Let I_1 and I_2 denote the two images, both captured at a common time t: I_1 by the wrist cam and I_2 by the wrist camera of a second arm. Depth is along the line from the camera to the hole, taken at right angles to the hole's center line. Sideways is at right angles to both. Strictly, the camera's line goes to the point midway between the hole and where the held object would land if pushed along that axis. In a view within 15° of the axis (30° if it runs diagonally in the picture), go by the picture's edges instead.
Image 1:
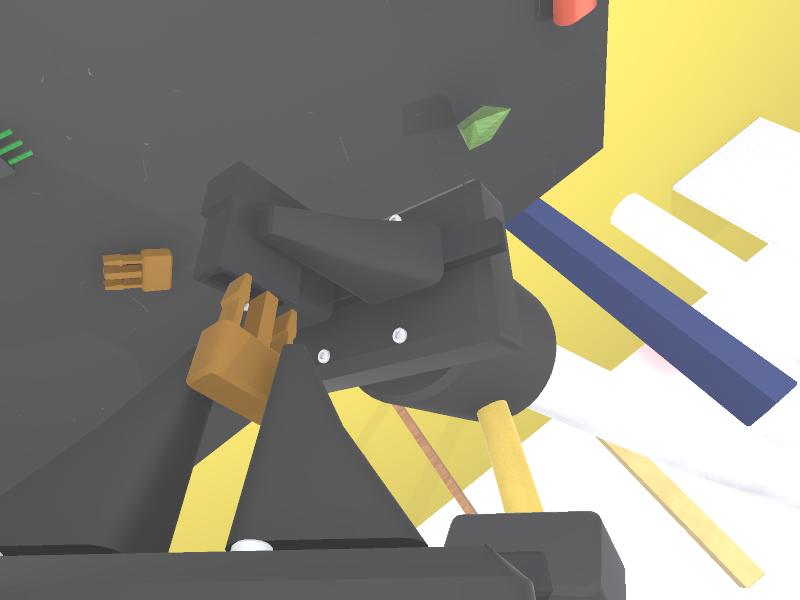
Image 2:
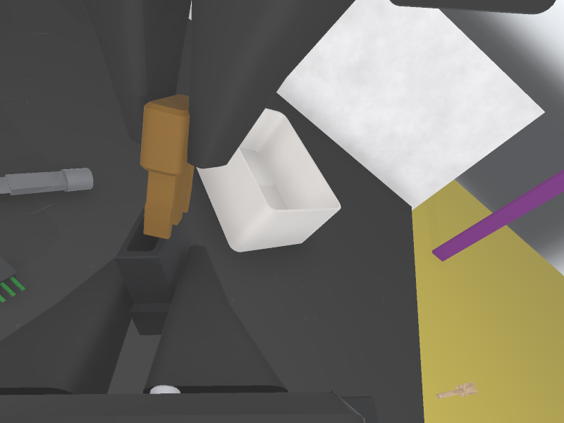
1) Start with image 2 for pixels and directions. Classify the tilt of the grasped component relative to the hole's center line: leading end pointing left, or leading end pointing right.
left
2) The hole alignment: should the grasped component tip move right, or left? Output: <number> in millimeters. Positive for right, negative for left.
-4.3
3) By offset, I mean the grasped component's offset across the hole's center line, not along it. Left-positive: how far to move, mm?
4.3 mm
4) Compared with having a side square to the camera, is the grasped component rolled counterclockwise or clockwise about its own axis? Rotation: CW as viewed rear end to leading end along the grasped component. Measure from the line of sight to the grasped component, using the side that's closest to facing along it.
clockwise
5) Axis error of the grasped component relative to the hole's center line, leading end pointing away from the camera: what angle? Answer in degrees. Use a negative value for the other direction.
-5
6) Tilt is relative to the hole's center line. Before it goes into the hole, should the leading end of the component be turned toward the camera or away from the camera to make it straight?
away
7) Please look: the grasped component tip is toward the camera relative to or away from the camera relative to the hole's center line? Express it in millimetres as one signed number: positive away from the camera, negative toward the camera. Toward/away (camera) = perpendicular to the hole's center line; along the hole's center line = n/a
-4.1
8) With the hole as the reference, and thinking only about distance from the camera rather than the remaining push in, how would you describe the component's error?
Closer to the camera than the target
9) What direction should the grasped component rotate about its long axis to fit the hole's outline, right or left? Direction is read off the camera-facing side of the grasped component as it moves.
right
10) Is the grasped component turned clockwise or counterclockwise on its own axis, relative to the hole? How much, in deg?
2° clockwise
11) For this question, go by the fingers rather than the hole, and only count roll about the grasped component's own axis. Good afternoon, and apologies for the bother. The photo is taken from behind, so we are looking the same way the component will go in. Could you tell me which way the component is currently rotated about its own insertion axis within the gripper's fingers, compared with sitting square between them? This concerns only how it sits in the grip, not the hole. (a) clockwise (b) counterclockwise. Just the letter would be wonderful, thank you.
b
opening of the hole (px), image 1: (247, 292)
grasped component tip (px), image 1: (264, 298)
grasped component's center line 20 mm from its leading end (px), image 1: (251, 358)
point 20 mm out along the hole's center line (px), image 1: (234, 362)
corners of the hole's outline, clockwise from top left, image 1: (203, 280), (221, 271), (286, 303), (269, 309)
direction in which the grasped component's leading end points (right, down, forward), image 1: [-0.06, -0.69, 0.72]
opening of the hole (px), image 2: (152, 225)
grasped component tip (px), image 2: (167, 220)
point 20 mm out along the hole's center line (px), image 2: (132, 162)
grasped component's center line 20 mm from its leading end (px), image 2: (175, 151)
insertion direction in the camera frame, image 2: [0.01, 0.80, 0.60]
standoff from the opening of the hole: 2.9 mm
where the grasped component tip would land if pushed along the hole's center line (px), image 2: (170, 229)
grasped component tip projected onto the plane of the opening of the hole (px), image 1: (266, 289)
